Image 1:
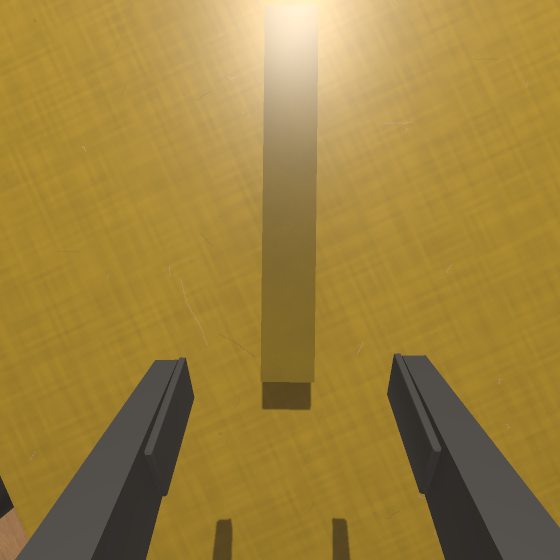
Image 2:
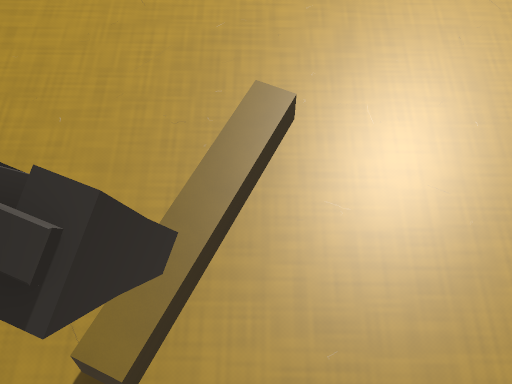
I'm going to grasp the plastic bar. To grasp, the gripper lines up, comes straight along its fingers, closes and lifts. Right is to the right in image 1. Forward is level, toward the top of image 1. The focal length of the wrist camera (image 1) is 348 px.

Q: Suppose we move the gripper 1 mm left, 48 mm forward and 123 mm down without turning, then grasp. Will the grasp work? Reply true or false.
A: true

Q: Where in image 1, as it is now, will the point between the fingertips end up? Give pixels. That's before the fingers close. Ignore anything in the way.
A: (286, 254)

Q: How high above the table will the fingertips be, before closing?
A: 9 mm

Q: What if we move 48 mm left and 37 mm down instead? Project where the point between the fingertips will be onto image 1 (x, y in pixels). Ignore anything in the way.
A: (177, 351)

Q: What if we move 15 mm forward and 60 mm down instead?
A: (288, 312)

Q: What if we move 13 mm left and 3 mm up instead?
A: (246, 378)

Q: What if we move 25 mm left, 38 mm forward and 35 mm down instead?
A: (228, 262)
